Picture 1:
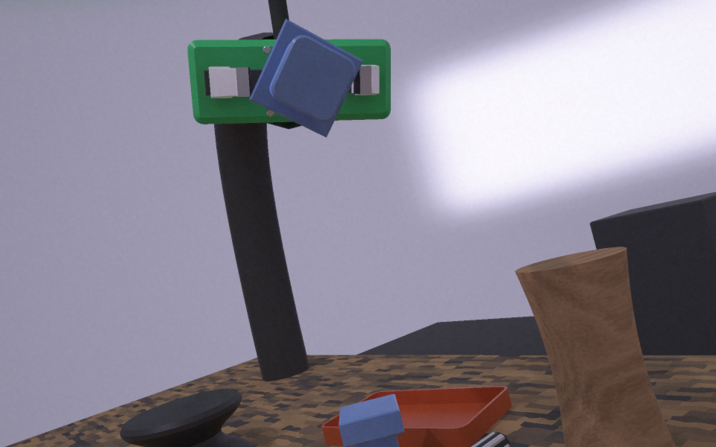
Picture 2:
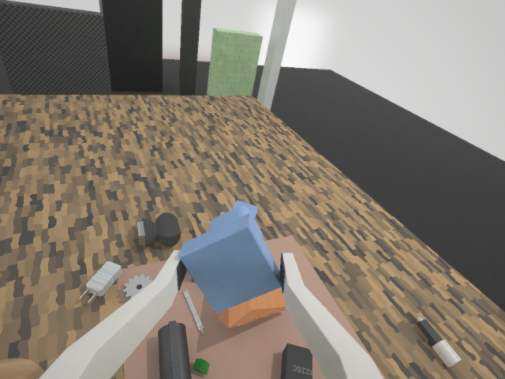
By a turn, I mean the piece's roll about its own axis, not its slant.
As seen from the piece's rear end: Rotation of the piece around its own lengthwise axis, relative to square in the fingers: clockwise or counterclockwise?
Counterclockwise

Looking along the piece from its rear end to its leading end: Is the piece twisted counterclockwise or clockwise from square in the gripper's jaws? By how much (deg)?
Counterclockwise, 28°

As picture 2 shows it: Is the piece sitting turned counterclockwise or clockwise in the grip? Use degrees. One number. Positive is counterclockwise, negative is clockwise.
28

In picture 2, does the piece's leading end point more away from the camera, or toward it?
Away
